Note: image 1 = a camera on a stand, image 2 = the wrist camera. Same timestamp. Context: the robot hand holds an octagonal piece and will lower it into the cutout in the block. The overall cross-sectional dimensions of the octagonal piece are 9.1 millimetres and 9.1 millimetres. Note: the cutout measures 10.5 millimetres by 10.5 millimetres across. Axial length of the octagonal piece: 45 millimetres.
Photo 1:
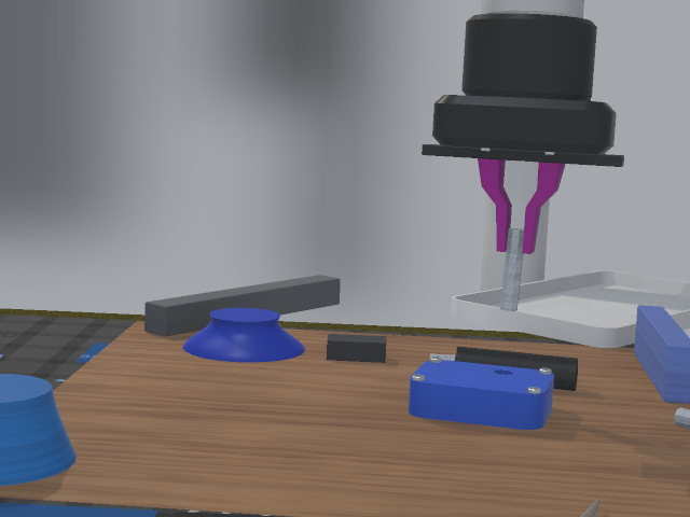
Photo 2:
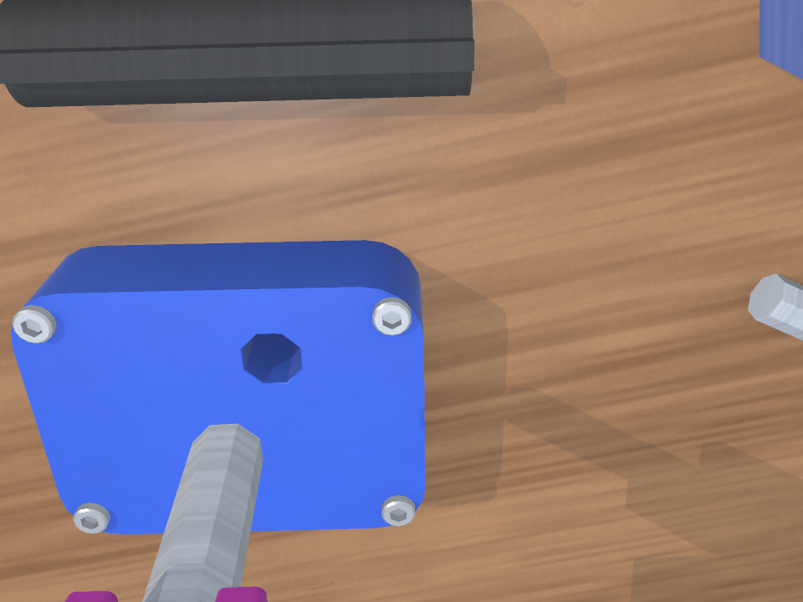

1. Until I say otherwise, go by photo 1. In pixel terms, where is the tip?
(508, 309)
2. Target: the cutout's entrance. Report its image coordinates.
(503, 372)
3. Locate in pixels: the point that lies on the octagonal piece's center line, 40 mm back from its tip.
(516, 238)
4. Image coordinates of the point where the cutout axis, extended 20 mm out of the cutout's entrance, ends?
(505, 336)
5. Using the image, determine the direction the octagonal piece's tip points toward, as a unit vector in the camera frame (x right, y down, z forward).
[-0.09, 0.99, 0.13]
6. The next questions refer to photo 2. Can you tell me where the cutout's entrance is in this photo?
(271, 359)
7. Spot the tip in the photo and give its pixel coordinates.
(228, 451)
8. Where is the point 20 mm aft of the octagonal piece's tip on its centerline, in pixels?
(201, 561)
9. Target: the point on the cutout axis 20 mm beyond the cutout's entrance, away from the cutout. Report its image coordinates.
(253, 429)
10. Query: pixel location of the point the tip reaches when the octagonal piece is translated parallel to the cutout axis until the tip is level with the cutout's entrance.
(265, 325)
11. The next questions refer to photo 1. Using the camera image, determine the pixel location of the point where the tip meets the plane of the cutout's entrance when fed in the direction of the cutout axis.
(504, 369)
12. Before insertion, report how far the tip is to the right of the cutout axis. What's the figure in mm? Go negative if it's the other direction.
0.6
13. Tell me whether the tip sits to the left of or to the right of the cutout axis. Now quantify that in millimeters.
right, 0.6 mm
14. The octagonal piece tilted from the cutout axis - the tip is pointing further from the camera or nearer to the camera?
nearer
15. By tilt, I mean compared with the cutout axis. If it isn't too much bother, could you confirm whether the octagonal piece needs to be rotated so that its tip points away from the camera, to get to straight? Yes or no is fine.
Yes
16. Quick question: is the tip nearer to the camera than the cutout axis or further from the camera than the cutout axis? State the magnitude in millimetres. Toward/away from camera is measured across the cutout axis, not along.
further, 7.1 mm
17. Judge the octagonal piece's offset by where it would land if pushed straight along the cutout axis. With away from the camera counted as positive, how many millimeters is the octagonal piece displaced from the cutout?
7.1 mm
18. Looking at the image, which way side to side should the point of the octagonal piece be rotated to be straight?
Right
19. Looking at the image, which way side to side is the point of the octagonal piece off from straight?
Left
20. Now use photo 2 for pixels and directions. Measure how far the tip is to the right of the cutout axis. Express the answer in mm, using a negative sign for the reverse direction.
-2.7
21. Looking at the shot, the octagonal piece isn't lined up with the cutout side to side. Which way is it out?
Left
